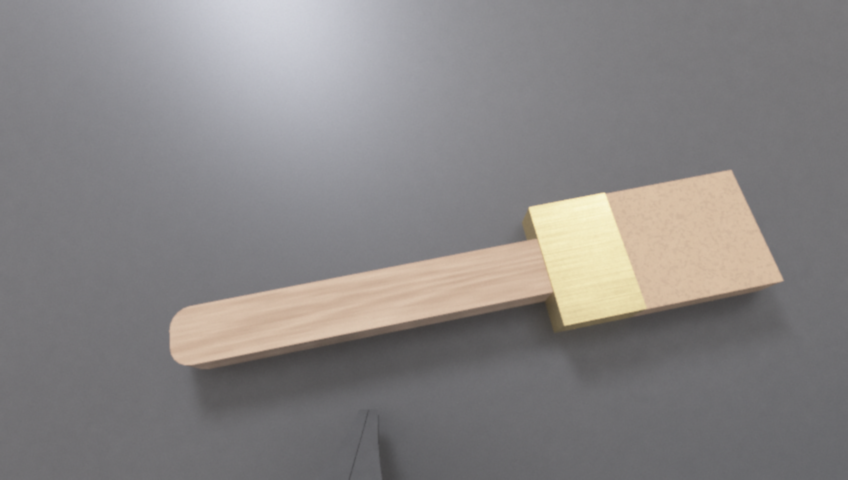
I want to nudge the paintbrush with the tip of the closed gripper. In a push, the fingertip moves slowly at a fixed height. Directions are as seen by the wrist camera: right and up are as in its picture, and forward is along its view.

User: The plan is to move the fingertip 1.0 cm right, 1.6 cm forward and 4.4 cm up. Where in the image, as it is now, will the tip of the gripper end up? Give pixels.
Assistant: [405, 266]

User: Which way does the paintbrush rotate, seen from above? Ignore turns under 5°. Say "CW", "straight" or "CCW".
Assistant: CW

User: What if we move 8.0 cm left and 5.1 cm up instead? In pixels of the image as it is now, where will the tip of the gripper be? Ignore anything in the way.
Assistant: [102, 243]
